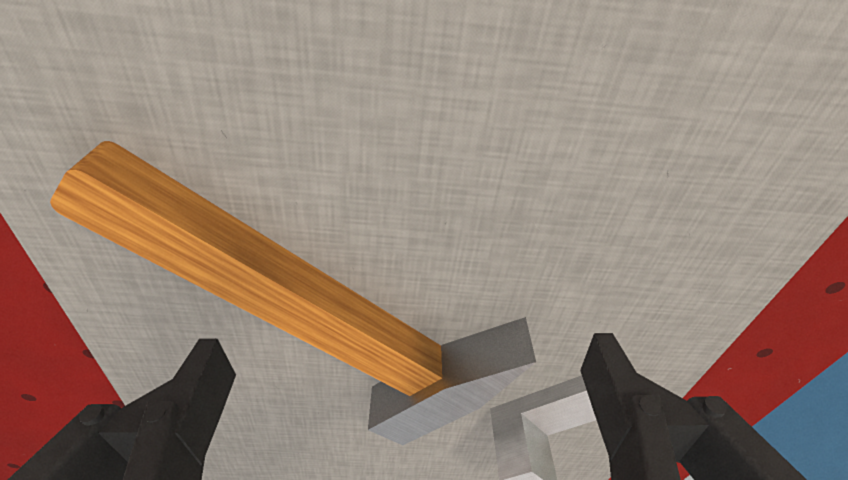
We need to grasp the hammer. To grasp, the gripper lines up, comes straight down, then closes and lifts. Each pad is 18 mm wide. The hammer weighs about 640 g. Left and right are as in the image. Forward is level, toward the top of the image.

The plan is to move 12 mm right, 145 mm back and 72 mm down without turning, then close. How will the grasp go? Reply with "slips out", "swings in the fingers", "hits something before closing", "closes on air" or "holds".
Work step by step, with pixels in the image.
Open fingertips: [351, 395] and [517, 393]
Their height above the table: 9 mm
Way in: clear.
The fingers overlap it by 20 mm from their tips.
Width at the pads: 49 mm
Once gripped, the pads press on it about 10° from head-on.
Weight: about 640 g
Center of mass: [425, 380], 26 mm horizontally from the middle of where it's gripped
That's more twist than the pads can resist.
Answer: swings in the fingers

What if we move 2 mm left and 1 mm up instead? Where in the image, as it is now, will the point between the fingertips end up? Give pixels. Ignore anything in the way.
[400, 358]

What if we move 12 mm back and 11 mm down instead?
[408, 349]
